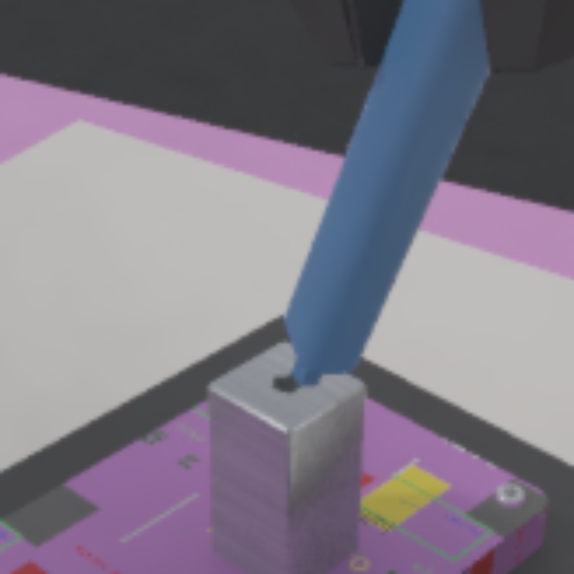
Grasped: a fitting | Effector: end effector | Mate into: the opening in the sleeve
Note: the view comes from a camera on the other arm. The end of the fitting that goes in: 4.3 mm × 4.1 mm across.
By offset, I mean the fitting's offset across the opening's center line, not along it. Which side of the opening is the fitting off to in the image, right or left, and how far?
Right, 2.6 mm
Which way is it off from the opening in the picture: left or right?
Right
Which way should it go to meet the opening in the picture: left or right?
Left
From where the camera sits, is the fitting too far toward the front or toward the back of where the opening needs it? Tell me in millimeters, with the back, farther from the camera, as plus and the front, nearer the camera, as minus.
-7.6 mm
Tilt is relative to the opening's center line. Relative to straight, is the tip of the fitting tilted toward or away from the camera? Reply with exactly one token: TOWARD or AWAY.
AWAY
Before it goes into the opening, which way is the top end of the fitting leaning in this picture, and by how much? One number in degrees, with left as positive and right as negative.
-13.6°
